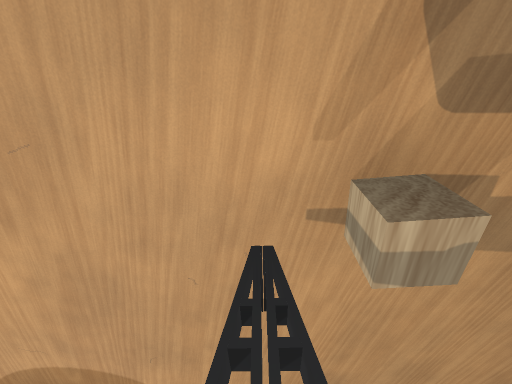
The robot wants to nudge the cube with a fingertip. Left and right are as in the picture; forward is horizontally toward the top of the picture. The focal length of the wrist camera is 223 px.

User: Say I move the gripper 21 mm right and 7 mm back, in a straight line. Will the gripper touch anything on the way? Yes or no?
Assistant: No

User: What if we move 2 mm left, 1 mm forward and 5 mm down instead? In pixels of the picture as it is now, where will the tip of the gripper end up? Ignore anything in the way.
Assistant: [257, 240]
